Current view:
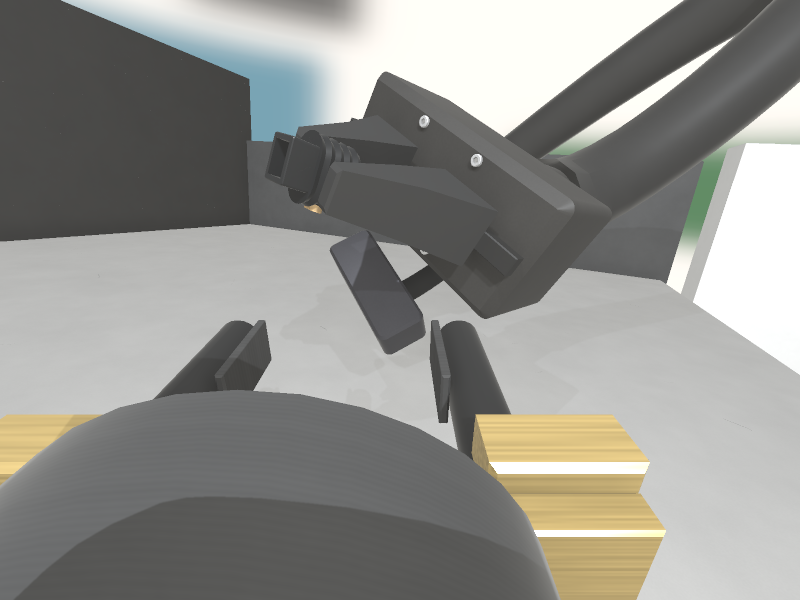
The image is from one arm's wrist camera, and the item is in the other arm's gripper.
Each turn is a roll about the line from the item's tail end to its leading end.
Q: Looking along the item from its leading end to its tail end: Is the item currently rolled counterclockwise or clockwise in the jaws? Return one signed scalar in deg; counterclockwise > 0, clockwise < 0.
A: +18.1

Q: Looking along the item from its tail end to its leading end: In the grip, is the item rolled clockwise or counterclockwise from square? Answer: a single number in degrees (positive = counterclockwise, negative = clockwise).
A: -18.1

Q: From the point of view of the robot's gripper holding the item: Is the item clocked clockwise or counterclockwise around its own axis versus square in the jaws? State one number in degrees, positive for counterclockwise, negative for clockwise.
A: -18.1

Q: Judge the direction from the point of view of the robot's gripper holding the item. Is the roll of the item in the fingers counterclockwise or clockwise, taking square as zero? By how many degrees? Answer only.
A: Clockwise, 18.1°
